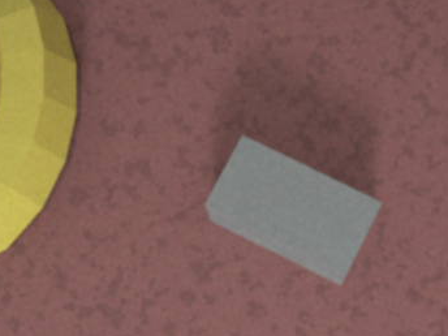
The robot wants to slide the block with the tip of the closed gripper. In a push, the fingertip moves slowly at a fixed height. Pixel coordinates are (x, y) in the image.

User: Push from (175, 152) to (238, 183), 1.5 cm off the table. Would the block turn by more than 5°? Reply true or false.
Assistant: false
